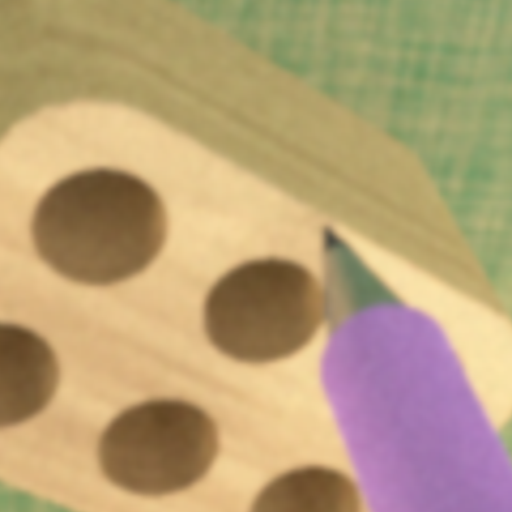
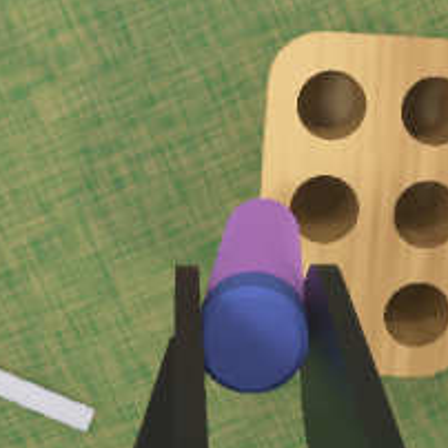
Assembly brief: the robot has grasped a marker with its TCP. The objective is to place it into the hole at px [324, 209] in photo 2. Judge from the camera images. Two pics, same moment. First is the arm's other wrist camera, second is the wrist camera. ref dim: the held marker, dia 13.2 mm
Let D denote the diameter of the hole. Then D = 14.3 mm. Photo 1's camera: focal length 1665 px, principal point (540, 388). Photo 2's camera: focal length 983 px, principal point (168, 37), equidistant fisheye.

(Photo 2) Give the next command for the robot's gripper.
Move the marker 12.3 mm right. Then guide it straight in.
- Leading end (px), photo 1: (326, 231)
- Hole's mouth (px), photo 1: (265, 311)
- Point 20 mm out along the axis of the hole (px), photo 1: (301, 412)
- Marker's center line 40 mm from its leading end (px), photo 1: (418, 437)
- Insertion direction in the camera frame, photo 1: [-0.32, -0.56, 0.77]
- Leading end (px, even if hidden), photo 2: (264, 208)
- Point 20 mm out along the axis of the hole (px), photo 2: (329, 226)
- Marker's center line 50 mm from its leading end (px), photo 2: (259, 263)
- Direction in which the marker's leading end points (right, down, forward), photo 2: [0.11, 0.00, 0.99]
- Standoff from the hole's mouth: 0.8 mm
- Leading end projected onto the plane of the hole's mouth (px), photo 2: (264, 208)
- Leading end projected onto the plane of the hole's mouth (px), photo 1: (325, 227)
